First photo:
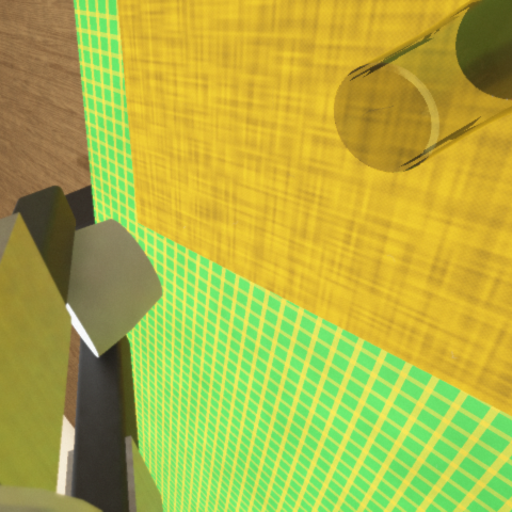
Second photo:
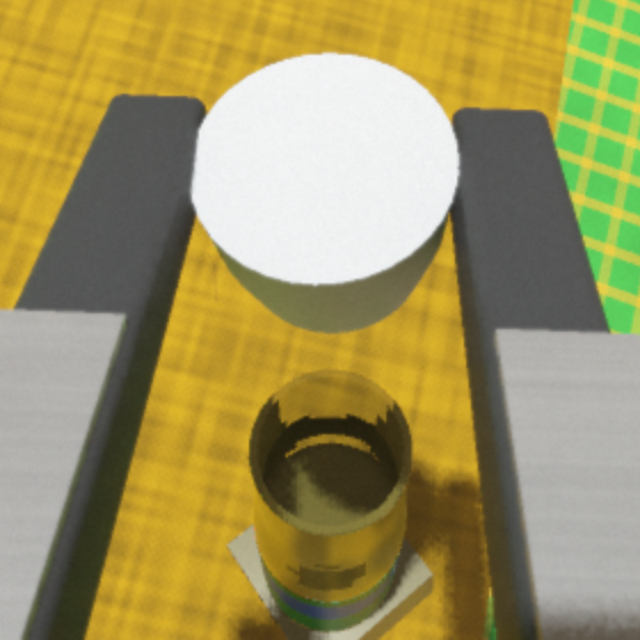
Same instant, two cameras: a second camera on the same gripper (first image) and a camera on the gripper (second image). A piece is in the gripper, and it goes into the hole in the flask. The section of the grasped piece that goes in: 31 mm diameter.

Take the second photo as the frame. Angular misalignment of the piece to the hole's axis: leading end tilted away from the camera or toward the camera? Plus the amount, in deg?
away, 0.8°

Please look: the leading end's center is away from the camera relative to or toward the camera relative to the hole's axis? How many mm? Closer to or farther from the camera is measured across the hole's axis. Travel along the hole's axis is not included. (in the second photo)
away, 1.0 mm

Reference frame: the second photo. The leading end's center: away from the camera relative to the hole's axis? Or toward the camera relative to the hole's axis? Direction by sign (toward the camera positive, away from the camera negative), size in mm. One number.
-1.0

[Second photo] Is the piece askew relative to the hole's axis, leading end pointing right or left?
right

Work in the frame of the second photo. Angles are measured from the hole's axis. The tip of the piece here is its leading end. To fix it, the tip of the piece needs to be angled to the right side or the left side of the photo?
It needs to be angled to the left side.
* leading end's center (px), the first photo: (133, 258)
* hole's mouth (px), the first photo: (380, 120)
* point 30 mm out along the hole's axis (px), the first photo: (303, 164)
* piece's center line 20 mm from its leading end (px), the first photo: (73, 298)
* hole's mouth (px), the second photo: (330, 447)
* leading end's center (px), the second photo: (334, 247)
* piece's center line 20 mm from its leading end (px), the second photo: (325, 173)
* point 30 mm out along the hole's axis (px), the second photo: (331, 399)
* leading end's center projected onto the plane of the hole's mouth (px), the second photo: (331, 443)
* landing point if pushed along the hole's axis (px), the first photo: (377, 120)
